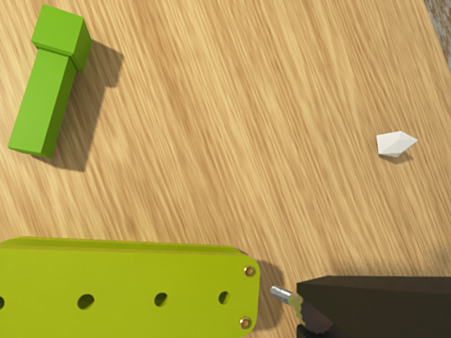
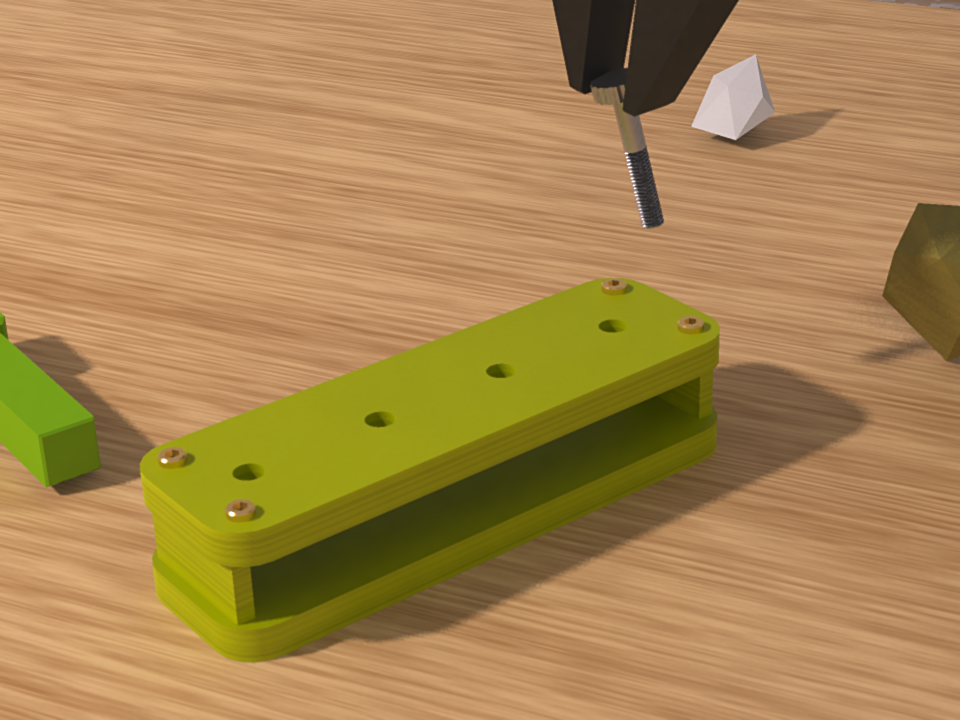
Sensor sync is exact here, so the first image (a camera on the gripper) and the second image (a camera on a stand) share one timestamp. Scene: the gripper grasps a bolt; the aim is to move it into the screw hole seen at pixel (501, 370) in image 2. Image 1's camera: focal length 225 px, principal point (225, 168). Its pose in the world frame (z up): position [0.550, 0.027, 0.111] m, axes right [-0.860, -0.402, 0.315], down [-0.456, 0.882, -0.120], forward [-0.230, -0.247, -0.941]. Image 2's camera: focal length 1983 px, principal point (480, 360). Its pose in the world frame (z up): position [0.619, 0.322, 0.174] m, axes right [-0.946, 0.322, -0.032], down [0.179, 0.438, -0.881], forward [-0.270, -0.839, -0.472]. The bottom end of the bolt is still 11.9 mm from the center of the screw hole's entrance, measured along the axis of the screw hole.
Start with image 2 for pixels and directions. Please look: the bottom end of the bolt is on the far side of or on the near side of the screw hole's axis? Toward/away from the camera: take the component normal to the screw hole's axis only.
Far side
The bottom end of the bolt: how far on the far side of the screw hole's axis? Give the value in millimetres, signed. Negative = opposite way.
29.9
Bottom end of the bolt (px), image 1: (275, 291)
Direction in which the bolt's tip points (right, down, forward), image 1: [-0.19, 0.32, 0.93]
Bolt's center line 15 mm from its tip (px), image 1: (295, 300)
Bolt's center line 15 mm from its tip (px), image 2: (634, 143)
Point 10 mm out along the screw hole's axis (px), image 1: (162, 313)
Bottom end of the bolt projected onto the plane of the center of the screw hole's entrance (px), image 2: (652, 287)
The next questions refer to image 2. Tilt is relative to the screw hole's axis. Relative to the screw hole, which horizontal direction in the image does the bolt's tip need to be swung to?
Left
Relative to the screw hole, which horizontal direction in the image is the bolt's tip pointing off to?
Right
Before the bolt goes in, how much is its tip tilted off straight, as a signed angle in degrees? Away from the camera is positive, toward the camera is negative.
-3°
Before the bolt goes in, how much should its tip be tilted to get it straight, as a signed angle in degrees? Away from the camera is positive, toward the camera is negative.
+3°
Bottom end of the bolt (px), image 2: (653, 224)
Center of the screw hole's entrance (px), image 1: (161, 299)
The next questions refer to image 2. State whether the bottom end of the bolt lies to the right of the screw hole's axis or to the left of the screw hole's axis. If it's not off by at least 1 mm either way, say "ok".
Right
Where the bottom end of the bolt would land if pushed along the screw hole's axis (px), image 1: (260, 279)
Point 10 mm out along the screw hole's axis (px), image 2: (499, 315)
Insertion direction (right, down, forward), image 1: [-0.32, 0.12, 0.94]
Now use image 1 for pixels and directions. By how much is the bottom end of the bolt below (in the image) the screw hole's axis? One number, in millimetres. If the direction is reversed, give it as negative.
-2.4
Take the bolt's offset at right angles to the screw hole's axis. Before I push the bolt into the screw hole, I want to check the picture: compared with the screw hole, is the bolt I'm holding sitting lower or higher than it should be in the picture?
higher
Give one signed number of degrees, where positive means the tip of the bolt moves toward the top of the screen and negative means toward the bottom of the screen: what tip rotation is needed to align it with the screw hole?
11
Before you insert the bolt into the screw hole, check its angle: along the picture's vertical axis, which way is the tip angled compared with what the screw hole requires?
Down
